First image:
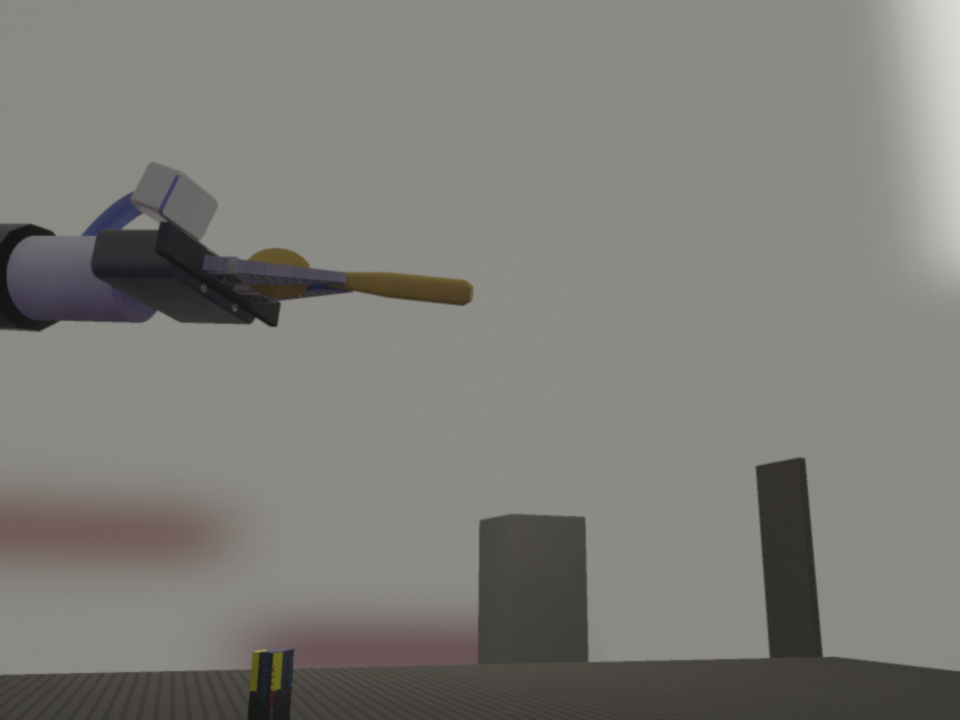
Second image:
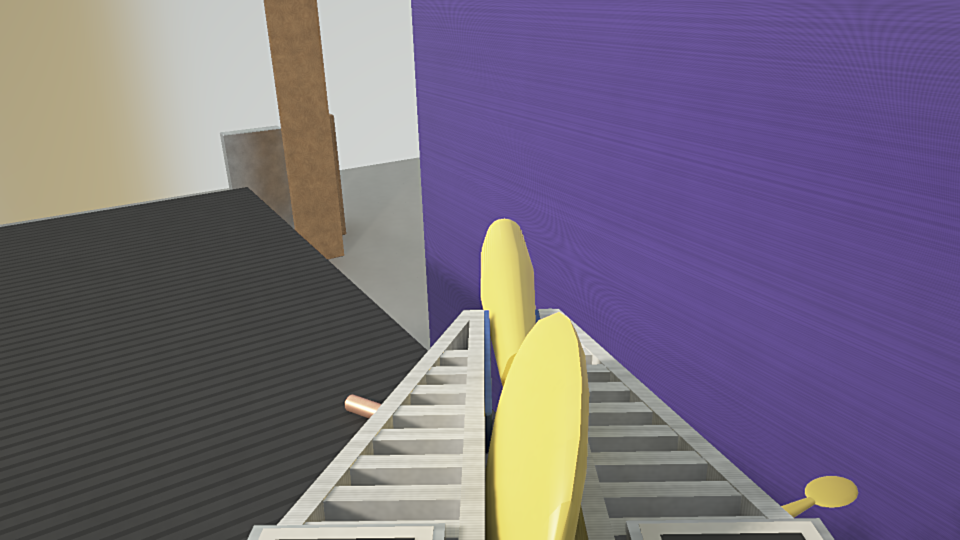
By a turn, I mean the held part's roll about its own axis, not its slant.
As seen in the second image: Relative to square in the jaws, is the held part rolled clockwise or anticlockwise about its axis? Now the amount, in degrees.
18 degrees clockwise
